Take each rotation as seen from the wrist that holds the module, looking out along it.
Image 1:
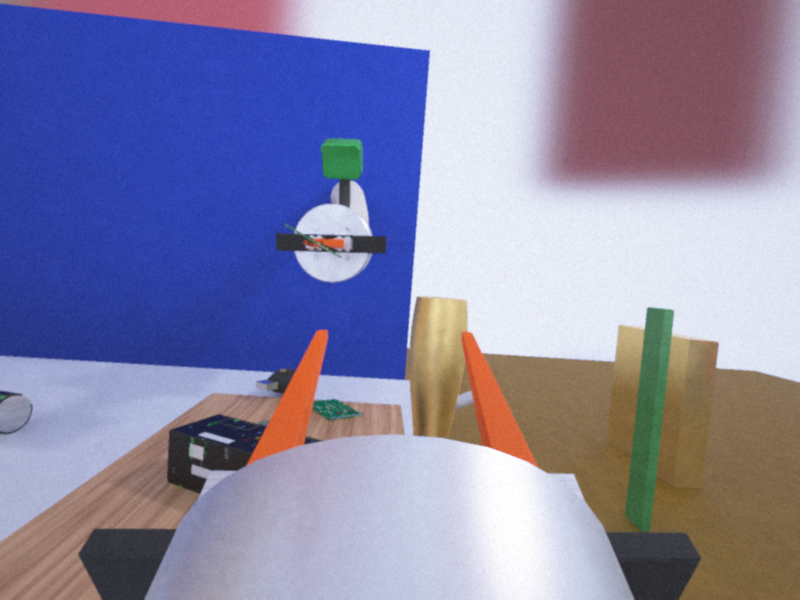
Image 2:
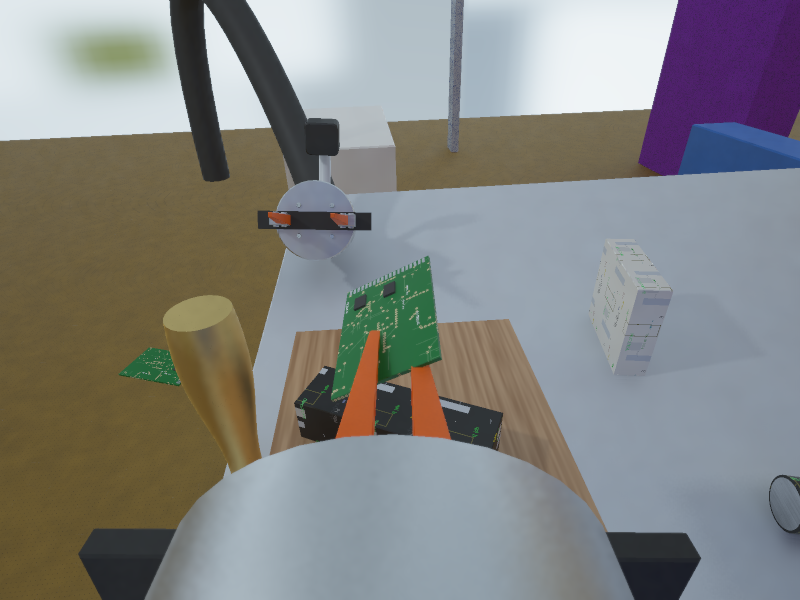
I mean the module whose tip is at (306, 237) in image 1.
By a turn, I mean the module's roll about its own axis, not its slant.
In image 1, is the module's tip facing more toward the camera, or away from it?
Toward
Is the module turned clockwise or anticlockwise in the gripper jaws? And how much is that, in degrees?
Anticlockwise, 29.0°
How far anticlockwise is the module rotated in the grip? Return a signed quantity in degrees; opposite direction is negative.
29.0
